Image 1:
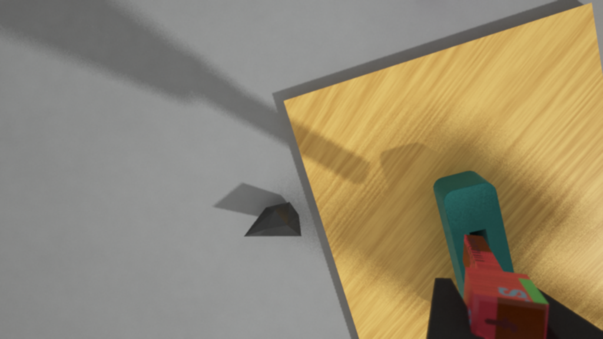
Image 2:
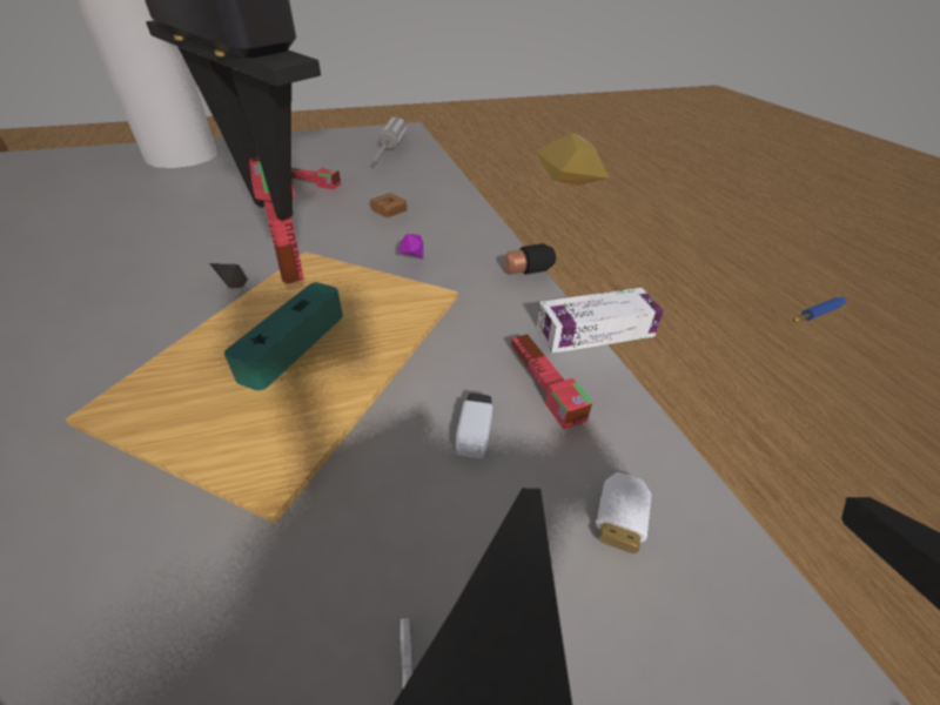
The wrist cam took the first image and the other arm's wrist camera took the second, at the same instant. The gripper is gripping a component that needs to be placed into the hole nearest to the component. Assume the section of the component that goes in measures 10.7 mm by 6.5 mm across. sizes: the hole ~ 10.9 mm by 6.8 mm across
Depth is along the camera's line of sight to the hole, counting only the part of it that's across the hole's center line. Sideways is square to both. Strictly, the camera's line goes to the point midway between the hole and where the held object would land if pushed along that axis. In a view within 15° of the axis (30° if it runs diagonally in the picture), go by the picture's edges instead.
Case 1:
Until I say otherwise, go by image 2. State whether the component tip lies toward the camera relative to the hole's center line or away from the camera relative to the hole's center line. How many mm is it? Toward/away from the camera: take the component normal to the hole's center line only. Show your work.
Image 2: tip at [293, 280], hole at [301, 305]
Image 1: tip at [472, 248], hole at [480, 242]
Let g be the gap along the axis, d the offset away from image 2's camera, and s the offset to the right in image 2
s ≈ -0.6 mm
In image 2 it looks 15.1 mm out along the axis: 0.83 g + 0.55 d = 15.1
In image 1 it looks 0.5 mm out along the axis: 0.49 g - 0.79 d - 0.36 s = 0.5
Solving: g = 13.1 mm, d = 7.7 mm
Final answer: Away, 7.7 mm

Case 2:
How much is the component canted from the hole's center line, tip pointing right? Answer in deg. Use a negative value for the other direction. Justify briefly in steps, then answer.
Tip at [293, 280]
30 mm back along its center line: [282, 229]
If it were straight, that would be at [280, 233]
The difference has a component of 2.8 px right
At about 1.9 px/mm, that's 2.8 / 1.9 = 1.5 mm
Its tail end leans asin(1.5 / 30) = 3° that way, so its tip points left
Final answer: -3

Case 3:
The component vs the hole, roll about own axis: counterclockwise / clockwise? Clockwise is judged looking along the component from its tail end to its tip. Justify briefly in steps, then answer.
Across its tip, its midline runs from [284, 283] to [301, 278]
Matched to the hole, that would run from [286, 283] to [299, 277]
So it's rolled about 17° clockwise
Final answer: Clockwise

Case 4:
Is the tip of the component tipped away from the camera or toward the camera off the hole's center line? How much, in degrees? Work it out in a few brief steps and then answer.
Tip at [293, 280]
30 mm back along its center line: [282, 229]
If it were straight, that would be at [280, 233]
The difference has a component of 5.7 px away from the camera
At about 0.81 px/mm, that's 5.7 / 0.81 = 7.0 mm
Its tail end leans asin(7.0 / 30) = 13° that way, so its tip points toward the camera
Final answer: Toward, 13 deg
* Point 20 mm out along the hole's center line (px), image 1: [498, 265]
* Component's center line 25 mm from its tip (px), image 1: [481, 270]
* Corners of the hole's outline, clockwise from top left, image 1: [469, 232], [485, 228], [491, 252], [474, 255]
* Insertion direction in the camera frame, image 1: [0.13, -0.24, 0.96]
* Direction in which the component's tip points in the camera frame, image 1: [0.31, -0.08, 0.95]
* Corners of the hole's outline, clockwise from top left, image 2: [290, 309], [302, 299], [311, 302], [299, 311]
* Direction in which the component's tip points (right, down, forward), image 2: [0.03, 0.88, 0.47]
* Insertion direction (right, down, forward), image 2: [-0.02, 0.75, 0.66]
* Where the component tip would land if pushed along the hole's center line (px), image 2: [298, 298]
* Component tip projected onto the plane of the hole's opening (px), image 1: [462, 235]
